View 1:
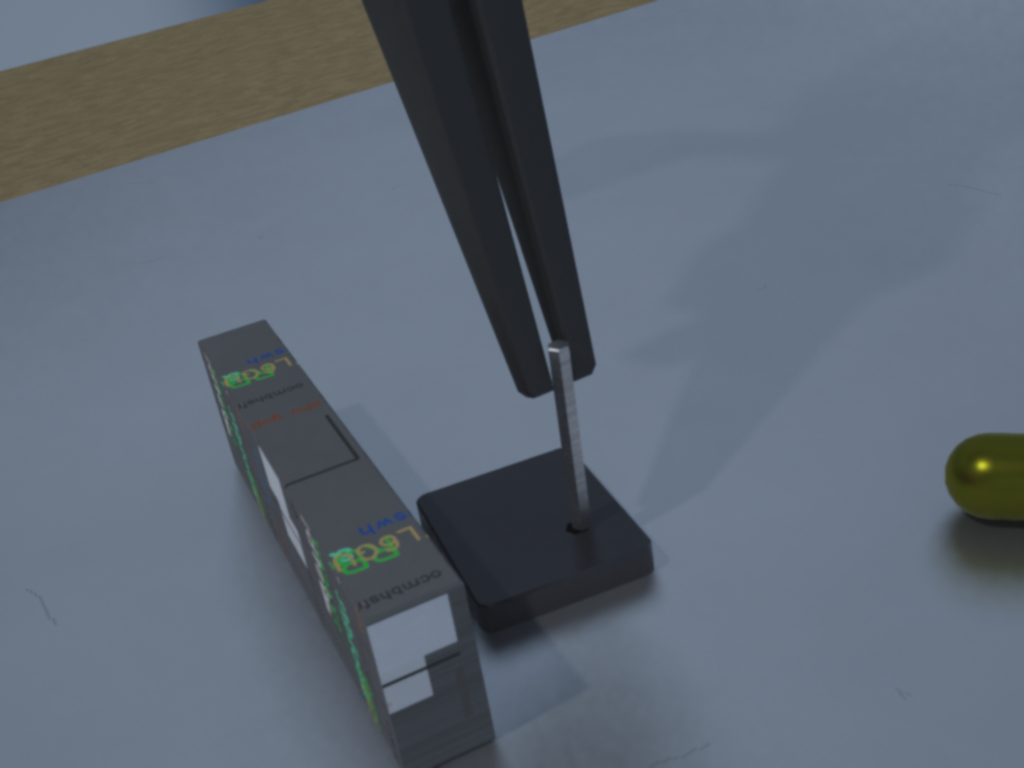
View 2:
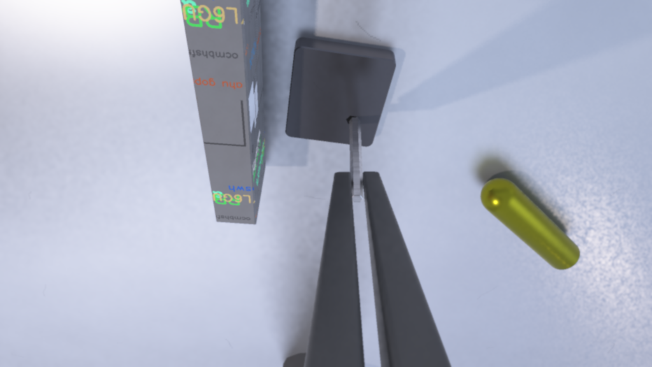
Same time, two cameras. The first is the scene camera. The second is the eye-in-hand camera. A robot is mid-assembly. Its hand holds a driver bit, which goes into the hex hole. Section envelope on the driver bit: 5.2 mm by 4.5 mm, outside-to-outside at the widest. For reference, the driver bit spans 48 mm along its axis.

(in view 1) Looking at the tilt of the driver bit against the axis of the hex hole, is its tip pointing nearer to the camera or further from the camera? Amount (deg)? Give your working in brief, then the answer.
If it were straight, the driver bit would be seen about 53° from end-on
It's seen about 53° from end-on
Its back end leans 53 - 53 = 0°
=> 0 deg
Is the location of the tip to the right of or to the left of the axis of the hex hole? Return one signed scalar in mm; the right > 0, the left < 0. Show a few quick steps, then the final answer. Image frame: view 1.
Tip at x=581, y=524, hex hole at x=577, y=527
Gap along the axis ≈ 0.2 mm
Pushed straight in, it lands at x=581, y=525
Its miss has a component of 5.1 px to the right
Scale that way ≈ 4.28 px/mm
Offset = 5.1 / 4.28 = 1.2 mm
=> 1.2
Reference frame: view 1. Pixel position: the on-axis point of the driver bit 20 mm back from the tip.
x=572, y=453
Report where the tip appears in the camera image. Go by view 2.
x=354, y=120
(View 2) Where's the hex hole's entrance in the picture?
x=352, y=120
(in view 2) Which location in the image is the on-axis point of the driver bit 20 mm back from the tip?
x=355, y=150
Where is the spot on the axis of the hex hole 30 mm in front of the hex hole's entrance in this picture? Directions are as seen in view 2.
x=352, y=165
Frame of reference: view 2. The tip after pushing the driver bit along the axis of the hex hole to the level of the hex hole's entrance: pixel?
x=354, y=120
